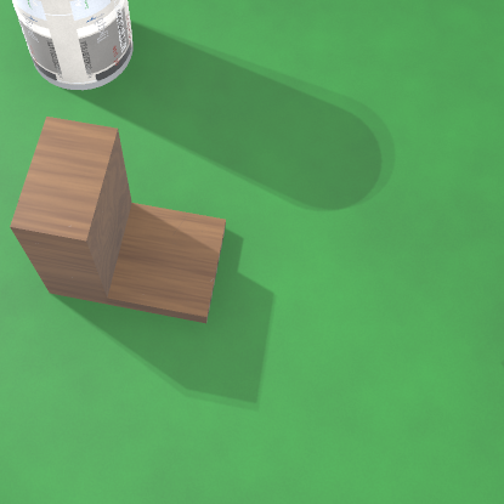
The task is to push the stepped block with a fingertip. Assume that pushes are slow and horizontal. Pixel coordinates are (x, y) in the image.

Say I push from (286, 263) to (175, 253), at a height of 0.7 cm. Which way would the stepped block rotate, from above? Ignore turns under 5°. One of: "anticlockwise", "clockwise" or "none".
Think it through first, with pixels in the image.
In the image, it goes mostly left.
The center of mass is at (96, 226). Projected to the push's height, it's at (103, 248).
The push's line passes through the center of mass.
Pushing left, through the center of mass, slides it with almost no turn.
Answer: none
